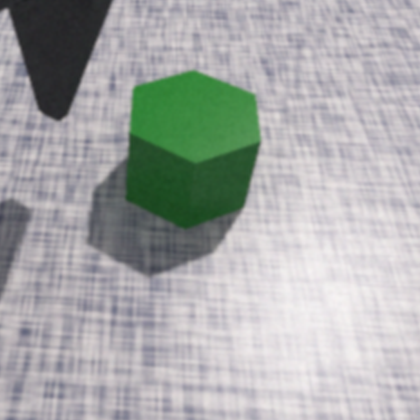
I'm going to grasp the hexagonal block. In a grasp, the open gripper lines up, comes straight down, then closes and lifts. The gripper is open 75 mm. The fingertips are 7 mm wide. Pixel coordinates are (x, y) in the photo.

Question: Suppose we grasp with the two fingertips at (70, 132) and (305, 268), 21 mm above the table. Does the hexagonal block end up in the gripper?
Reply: No.
